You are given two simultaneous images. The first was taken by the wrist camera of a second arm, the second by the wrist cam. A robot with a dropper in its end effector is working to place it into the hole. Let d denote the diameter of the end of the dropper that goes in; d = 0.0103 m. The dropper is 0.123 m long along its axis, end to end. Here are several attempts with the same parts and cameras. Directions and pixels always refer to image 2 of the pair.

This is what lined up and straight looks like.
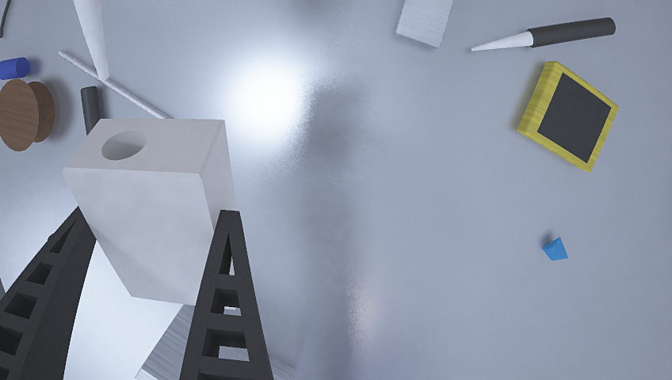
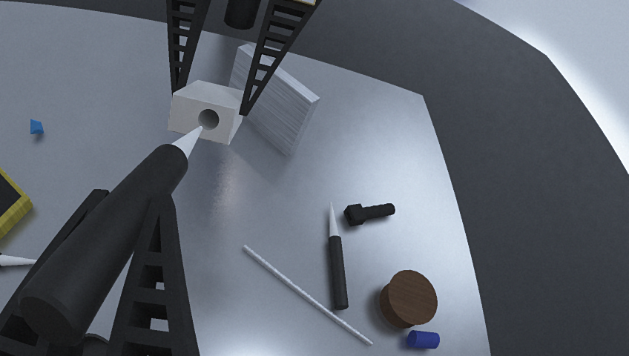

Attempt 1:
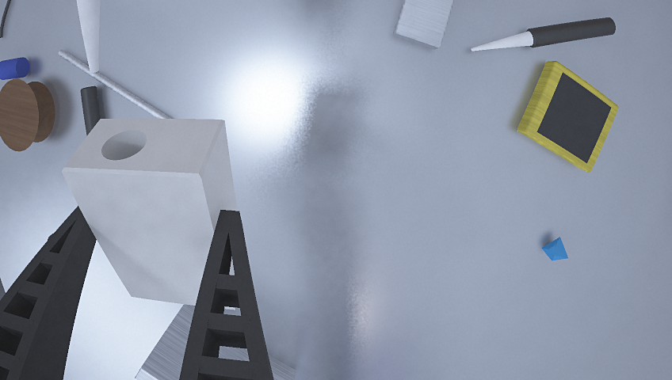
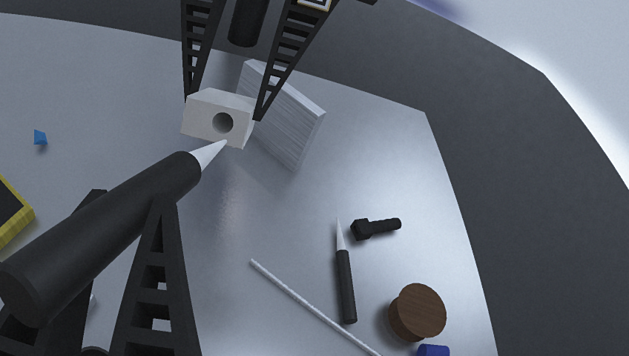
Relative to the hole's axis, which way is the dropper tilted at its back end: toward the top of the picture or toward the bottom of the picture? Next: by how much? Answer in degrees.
up, 1.1 degrees

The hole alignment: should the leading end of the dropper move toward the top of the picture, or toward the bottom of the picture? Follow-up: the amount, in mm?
up, 5.7 mm

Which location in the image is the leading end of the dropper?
(225, 141)

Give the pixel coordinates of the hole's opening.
(222, 123)

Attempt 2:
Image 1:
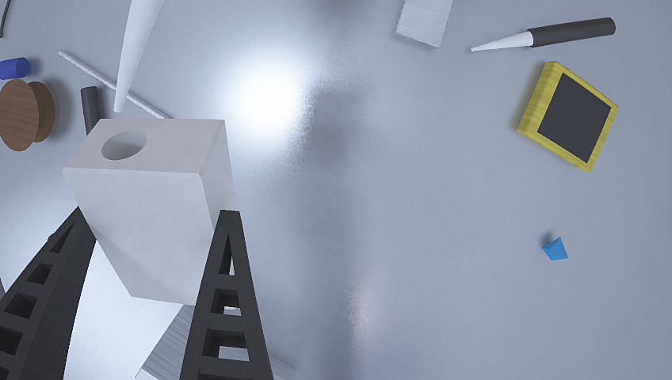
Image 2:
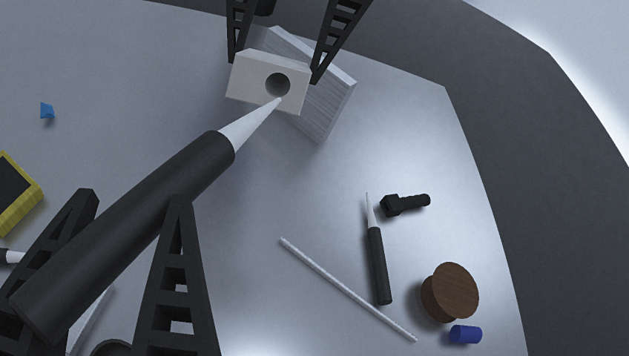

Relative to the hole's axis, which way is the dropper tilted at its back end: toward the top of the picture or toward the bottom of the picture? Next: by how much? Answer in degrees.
down, 9.9 degrees

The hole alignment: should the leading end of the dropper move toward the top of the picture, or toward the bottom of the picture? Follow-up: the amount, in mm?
up, 5.4 mm

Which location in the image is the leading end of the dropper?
(279, 99)

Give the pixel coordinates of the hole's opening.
(277, 85)

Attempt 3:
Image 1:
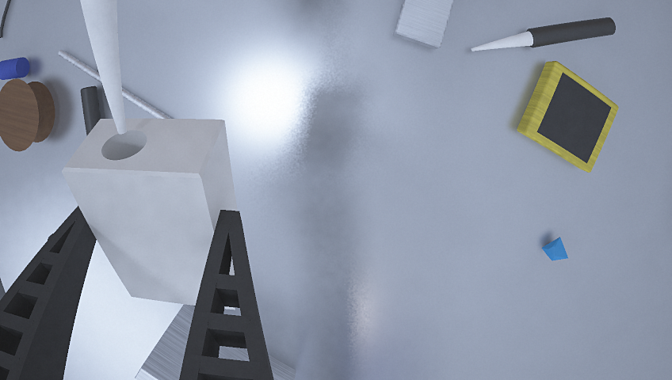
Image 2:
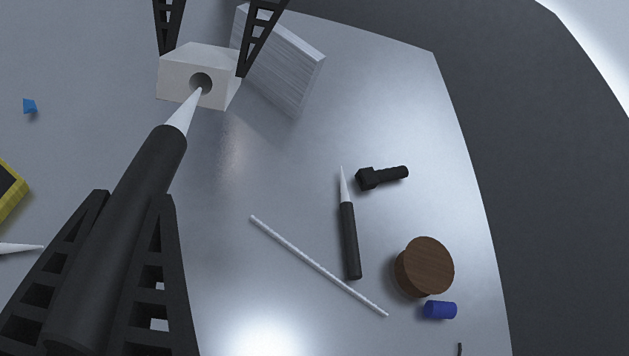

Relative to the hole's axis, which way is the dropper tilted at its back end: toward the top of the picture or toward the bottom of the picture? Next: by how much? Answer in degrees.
down, 7.5 degrees

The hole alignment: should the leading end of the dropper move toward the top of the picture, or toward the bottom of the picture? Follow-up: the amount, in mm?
up, 1.8 mm

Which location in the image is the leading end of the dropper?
(199, 89)

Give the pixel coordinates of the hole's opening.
(200, 84)
